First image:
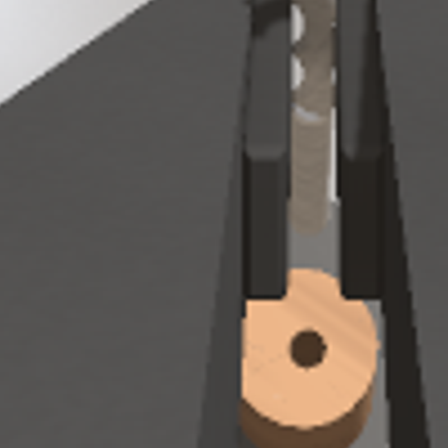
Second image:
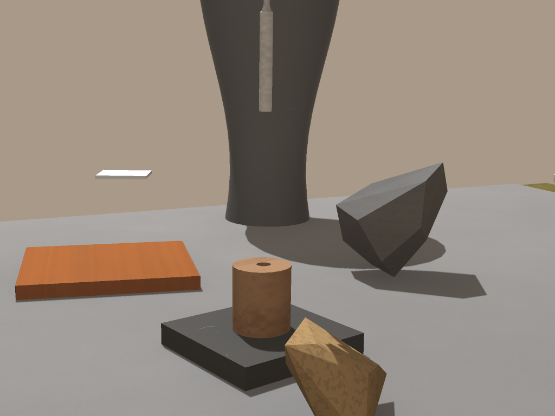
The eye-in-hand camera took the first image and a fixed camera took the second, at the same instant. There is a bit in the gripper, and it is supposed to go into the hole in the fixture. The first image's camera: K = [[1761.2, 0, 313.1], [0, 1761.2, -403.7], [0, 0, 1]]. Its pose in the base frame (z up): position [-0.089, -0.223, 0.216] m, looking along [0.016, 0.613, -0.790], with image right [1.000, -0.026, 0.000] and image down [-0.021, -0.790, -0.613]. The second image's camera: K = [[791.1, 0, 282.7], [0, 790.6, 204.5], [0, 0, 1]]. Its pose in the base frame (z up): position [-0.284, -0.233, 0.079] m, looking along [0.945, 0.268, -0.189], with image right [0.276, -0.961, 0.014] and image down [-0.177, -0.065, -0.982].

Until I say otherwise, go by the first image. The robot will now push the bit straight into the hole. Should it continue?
Yes. It's lined up and straight, so guide it straight in.
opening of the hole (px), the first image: (307, 348)
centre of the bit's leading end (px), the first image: (308, 217)
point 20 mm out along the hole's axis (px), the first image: (307, 290)
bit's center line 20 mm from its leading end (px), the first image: (310, 130)
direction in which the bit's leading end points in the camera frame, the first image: [-0.01, 0.61, 0.79]
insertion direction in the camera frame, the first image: [0.00, 0.61, 0.79]
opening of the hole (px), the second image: (263, 264)
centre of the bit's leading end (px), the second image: (265, 111)
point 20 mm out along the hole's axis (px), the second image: (264, 190)
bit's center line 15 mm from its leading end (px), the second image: (266, 52)
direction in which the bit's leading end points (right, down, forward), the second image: [-0.02, 0.98, 0.18]
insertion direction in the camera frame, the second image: [-0.01, 0.98, 0.19]
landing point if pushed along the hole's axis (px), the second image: (263, 264)
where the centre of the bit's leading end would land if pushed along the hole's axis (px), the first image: (309, 348)

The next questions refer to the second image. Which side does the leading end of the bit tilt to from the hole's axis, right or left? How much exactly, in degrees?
0°
